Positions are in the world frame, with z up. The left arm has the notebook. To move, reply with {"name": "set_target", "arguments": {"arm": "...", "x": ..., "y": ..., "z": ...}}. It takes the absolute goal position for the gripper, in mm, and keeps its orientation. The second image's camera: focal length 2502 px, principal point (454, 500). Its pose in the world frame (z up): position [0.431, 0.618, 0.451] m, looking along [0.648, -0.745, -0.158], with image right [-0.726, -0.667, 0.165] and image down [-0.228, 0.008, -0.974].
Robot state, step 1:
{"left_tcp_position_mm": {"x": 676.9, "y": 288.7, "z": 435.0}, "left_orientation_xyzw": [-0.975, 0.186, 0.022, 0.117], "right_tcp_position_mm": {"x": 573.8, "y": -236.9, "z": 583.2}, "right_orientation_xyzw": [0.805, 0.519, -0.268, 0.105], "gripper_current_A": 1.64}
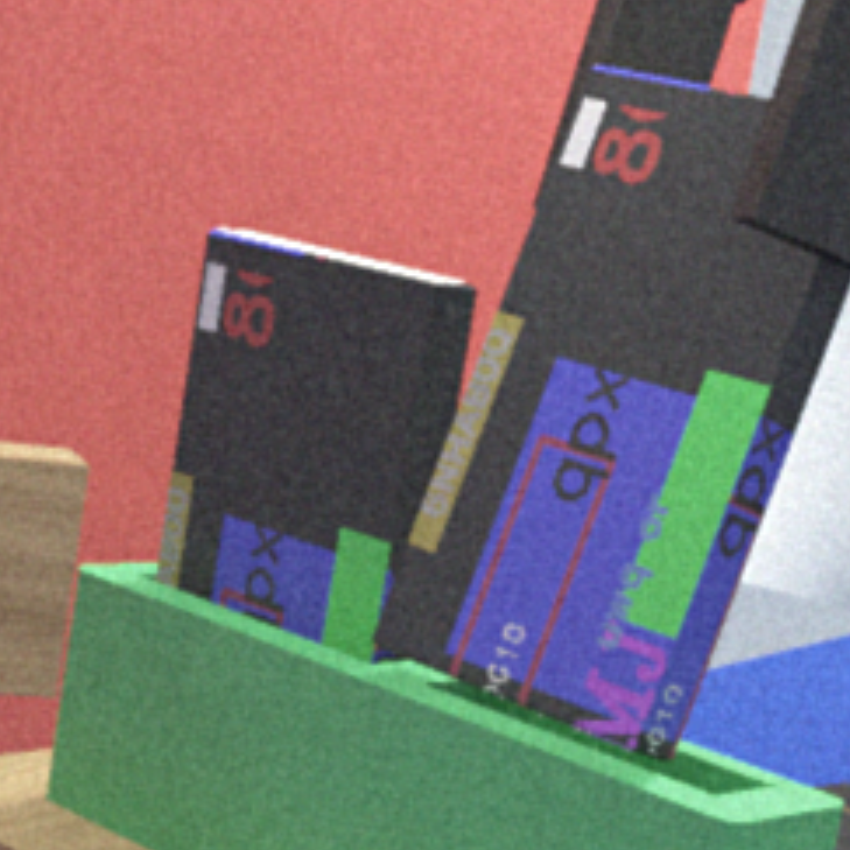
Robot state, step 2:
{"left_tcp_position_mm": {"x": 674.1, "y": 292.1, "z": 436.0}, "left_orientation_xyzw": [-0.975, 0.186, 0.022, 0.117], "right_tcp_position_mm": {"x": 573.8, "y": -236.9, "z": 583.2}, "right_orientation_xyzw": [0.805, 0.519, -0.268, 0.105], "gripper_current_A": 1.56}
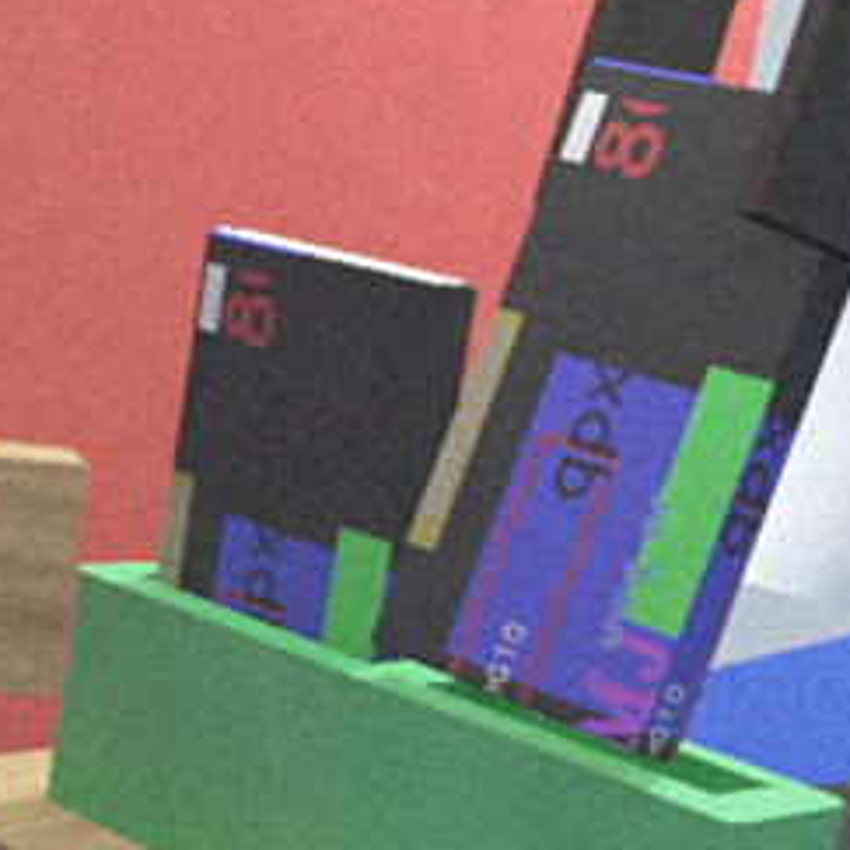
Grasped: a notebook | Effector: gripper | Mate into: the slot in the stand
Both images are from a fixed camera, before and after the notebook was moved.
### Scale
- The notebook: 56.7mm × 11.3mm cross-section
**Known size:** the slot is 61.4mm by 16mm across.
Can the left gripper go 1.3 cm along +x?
{"name": "set_target", "arguments": {"arm": "left", "x": 687.1, "y": 292.1, "z": 436.0}}
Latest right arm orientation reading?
[0.805, 0.519, -0.268, 0.105]
